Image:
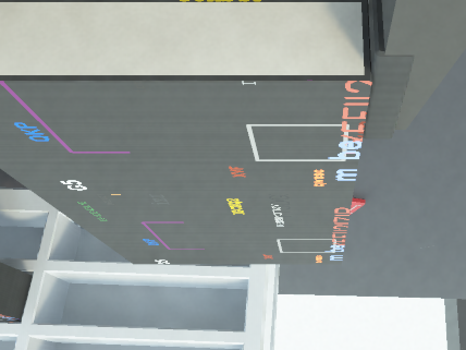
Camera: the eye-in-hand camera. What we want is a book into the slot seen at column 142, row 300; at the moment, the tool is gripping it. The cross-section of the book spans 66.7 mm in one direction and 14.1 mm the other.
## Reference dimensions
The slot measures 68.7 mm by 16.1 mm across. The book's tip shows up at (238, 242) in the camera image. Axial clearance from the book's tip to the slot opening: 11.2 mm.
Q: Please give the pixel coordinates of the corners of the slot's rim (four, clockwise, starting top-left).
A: (44, 271), (248, 278), (243, 330), (32, 322)

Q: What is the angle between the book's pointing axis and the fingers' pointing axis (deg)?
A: 0

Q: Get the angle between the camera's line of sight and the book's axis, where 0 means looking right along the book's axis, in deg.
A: 15

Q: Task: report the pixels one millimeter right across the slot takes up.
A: 3.0

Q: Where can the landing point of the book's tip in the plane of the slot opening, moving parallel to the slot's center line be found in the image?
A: (242, 249)

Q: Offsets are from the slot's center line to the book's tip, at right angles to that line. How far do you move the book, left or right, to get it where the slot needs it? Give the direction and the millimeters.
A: 32 mm left

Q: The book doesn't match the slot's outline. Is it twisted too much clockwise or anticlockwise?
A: anticlockwise

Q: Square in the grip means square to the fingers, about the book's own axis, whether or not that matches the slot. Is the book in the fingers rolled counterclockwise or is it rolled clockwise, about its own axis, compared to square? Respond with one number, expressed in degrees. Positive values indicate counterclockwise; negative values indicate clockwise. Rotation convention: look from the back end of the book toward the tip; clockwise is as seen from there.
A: 0

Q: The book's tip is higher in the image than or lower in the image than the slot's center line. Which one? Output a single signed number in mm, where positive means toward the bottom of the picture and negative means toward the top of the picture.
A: -17

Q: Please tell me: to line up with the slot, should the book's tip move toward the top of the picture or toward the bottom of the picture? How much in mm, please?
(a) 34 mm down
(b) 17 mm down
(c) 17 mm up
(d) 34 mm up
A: b
